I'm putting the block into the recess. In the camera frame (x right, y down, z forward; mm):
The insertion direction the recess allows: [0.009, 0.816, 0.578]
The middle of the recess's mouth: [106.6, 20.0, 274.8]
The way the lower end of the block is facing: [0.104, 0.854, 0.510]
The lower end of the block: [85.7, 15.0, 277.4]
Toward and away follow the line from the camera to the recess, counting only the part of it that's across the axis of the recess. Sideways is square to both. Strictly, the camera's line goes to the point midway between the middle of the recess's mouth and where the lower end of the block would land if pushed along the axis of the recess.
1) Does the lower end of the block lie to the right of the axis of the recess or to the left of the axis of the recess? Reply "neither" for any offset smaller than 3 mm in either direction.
left
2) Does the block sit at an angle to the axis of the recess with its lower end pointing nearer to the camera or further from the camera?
nearer
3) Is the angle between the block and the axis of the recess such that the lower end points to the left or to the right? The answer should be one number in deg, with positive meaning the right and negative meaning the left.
6.8
